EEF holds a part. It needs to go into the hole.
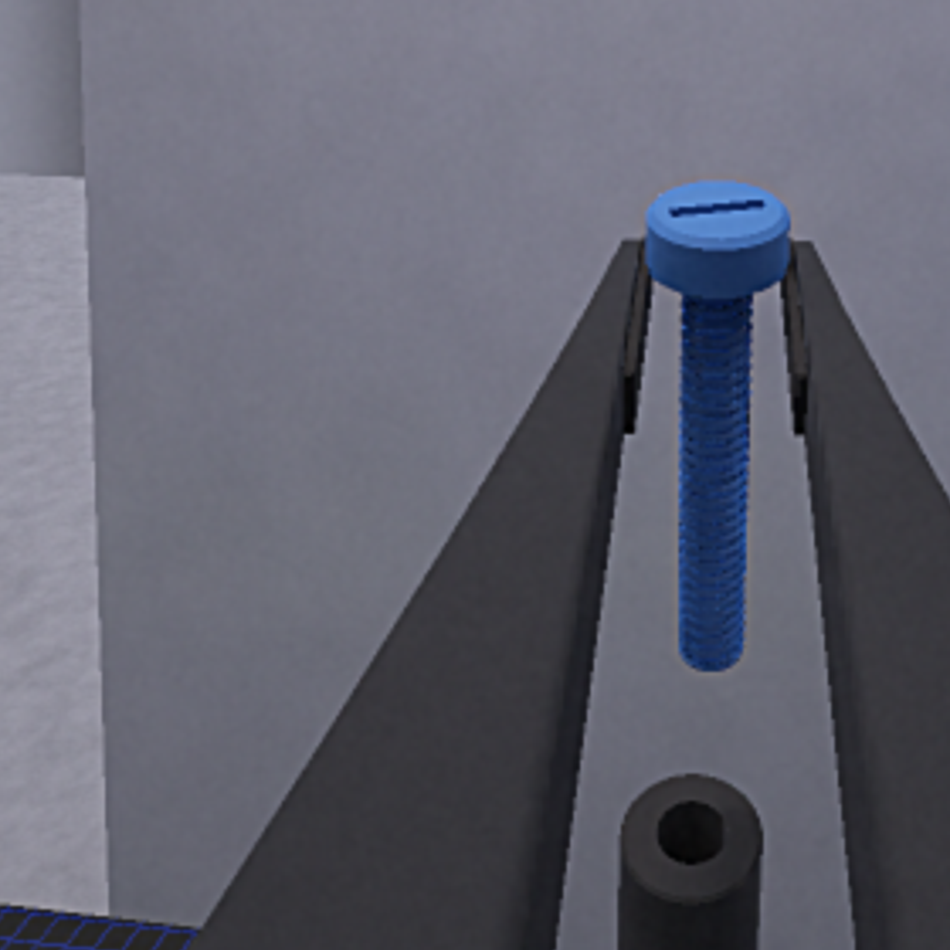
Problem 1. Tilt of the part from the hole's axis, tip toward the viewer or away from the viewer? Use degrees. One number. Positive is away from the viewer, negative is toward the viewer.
6
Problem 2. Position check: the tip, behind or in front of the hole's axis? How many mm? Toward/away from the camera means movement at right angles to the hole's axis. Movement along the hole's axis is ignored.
0.1 mm in front
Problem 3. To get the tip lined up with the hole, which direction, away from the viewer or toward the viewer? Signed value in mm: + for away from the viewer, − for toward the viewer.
0.1
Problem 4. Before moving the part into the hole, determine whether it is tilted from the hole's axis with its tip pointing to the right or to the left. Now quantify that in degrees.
1° right
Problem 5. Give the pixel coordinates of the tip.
(710, 646)
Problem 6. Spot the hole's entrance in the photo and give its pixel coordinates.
(691, 831)
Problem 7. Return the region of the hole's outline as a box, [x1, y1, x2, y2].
[656, 801, 726, 864]
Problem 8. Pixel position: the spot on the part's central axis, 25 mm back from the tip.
(713, 463)
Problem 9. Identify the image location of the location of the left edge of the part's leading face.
(678, 646)
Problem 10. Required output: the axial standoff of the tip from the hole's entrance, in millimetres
24.9
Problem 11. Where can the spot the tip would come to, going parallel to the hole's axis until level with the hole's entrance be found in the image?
(703, 832)
